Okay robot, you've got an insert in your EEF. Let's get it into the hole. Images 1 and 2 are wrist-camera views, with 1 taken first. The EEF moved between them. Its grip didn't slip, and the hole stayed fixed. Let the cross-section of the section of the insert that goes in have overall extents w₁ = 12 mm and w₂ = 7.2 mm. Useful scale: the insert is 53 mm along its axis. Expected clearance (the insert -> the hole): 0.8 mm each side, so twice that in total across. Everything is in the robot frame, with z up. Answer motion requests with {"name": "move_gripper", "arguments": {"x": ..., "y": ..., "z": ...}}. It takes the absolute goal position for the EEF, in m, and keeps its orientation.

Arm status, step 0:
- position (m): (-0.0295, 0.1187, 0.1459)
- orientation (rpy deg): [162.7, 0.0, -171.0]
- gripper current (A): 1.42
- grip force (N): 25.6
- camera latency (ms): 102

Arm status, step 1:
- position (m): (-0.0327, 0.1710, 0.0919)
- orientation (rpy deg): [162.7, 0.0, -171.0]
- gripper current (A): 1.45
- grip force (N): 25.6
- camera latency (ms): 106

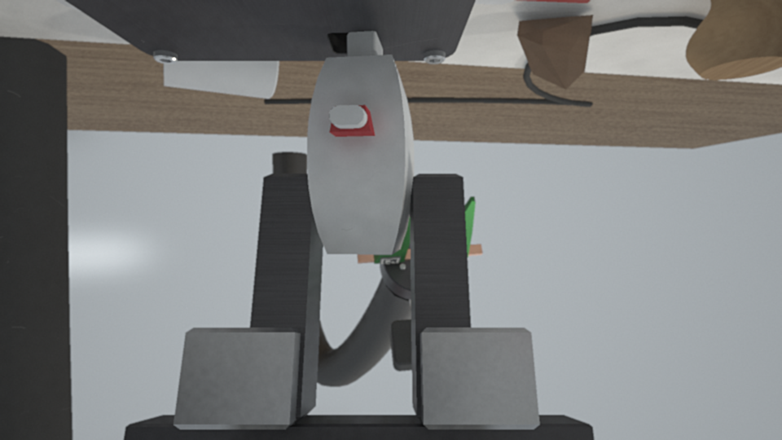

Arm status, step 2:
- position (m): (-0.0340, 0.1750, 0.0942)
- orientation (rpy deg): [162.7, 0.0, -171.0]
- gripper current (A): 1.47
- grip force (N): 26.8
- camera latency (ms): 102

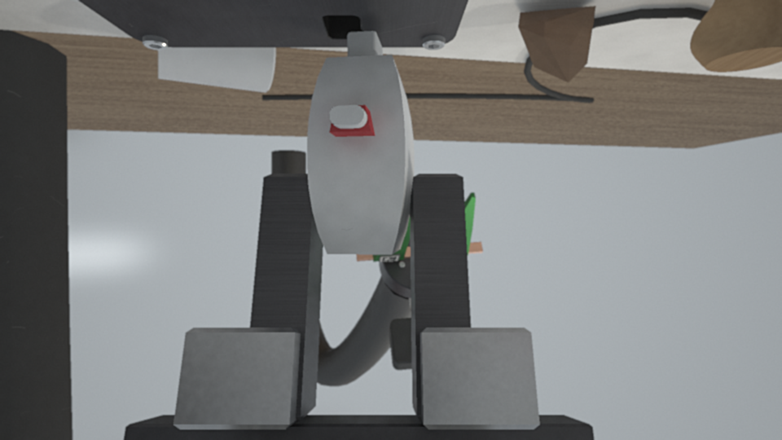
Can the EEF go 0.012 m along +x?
{"name": "move_gripper", "arguments": {"x": -0.0220, "y": 0.1750, "z": 0.0942}}
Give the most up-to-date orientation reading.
[162.7, 0.0, -171.0]
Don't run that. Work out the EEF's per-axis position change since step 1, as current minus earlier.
(-0.0013, 0.0040, 0.0023)
